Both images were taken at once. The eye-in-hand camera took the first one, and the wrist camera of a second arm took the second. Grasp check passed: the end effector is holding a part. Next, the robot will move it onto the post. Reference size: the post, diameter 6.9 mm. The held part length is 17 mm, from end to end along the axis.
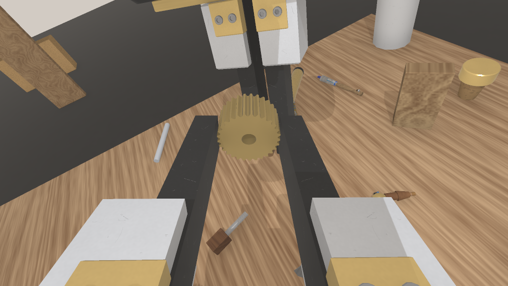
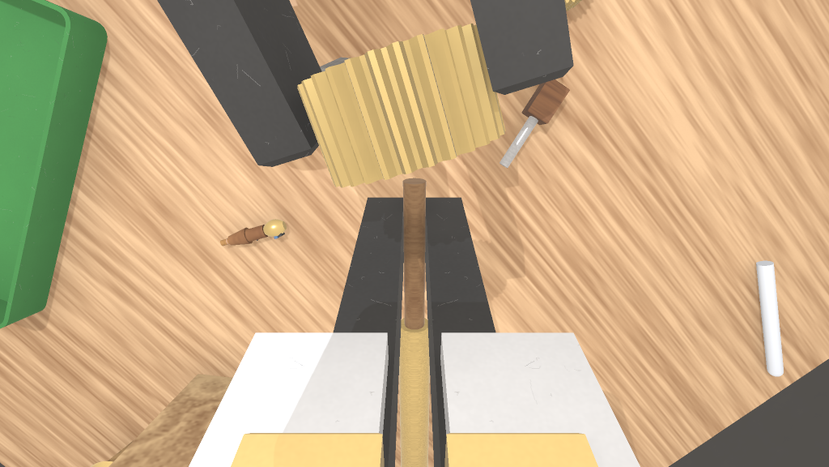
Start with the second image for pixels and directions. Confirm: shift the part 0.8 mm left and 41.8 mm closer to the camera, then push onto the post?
Not yet. That move goes the wrong way. Swing the part's tail end 17° right and 5° closer to the camera, pivoting on its leading end. Shift the part 0.8 mm left and 41.8 mm farther from the camera. Then push it straight on.
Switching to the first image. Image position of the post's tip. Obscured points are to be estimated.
(268, 153)
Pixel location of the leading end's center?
(248, 118)
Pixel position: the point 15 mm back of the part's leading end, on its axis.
(248, 136)
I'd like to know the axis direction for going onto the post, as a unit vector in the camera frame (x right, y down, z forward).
[0.29, -0.65, 0.70]
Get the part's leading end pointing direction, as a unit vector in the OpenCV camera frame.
[-0.02, -0.69, 0.72]
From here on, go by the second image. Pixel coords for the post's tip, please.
(414, 181)
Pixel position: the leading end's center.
(418, 156)
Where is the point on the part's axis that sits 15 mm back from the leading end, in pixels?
(392, 73)
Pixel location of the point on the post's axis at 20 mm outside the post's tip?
(414, 111)
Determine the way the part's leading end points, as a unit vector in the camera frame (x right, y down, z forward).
[0.30, 0.91, 0.30]
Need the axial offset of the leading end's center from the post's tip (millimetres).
16.1 mm
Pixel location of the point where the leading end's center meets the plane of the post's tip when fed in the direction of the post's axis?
(417, 236)
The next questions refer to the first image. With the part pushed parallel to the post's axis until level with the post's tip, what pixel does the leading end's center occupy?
(256, 103)
